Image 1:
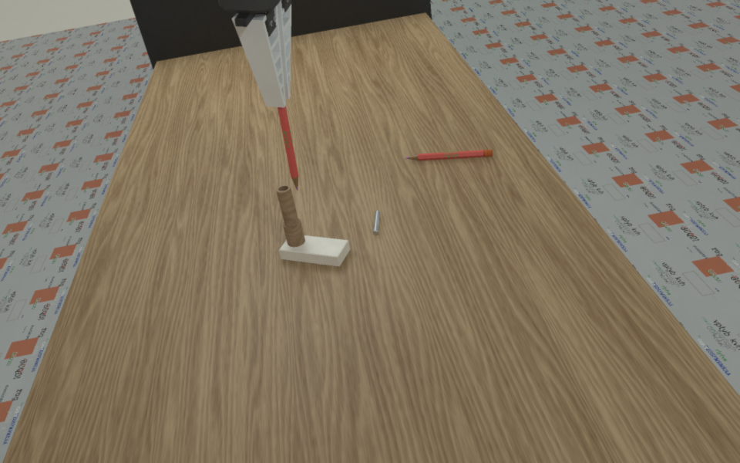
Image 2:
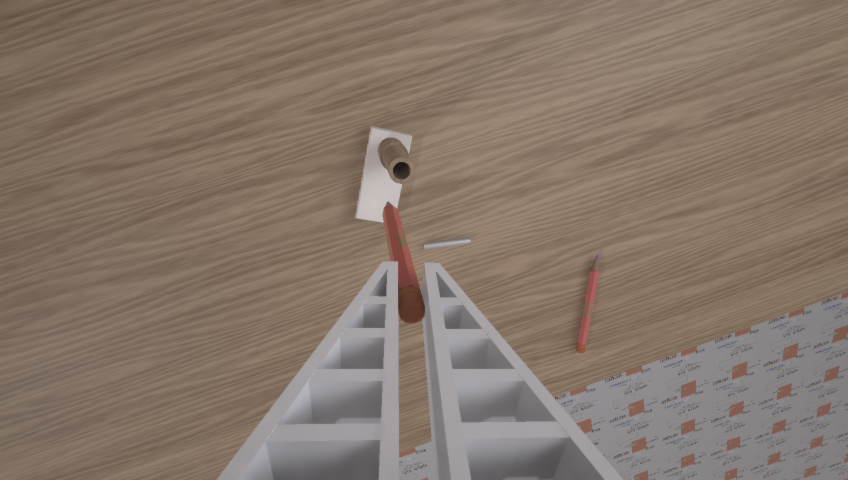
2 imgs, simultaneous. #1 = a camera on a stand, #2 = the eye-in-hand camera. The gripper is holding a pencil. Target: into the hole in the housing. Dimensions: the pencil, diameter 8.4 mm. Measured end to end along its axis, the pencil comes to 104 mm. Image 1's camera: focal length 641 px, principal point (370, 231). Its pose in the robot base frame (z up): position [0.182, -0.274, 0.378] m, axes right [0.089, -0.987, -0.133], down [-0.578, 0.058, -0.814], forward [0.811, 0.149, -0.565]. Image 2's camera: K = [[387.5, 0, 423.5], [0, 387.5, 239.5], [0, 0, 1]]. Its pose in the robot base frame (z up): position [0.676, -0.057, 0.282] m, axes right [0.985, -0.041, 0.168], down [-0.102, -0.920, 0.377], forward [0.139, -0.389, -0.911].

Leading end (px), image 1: (297, 190)
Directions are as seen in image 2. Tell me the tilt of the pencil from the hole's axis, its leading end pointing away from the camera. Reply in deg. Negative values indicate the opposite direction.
-2
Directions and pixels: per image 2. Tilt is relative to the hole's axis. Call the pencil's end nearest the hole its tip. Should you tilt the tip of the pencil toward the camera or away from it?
away
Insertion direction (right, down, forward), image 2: [-0.17, -0.38, 0.91]
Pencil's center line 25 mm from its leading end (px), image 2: (391, 218)
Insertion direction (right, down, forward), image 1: [0.13, 0.81, 0.57]
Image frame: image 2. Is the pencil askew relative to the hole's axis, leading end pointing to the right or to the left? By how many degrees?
Right, 1°
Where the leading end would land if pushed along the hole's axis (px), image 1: (297, 192)
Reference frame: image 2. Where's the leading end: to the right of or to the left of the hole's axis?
Left
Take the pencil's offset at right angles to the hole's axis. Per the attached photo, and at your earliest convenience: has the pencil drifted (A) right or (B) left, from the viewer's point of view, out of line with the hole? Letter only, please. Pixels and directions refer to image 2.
B
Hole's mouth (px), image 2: (401, 170)
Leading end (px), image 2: (387, 201)
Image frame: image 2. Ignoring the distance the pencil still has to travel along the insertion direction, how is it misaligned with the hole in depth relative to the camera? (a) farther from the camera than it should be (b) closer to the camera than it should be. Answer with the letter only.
a
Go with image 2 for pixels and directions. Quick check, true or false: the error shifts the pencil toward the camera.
False
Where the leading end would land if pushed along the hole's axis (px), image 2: (387, 200)
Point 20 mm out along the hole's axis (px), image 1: (278, 170)
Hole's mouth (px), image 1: (283, 188)
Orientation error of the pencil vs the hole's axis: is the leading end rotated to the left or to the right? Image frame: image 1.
Left
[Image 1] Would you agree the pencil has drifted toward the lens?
Yes
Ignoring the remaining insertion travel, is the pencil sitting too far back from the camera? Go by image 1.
No.
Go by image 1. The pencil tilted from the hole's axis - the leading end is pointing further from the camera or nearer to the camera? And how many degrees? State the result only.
Further, 1°
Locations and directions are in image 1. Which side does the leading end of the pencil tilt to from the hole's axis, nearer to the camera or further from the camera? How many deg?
Further, 1°
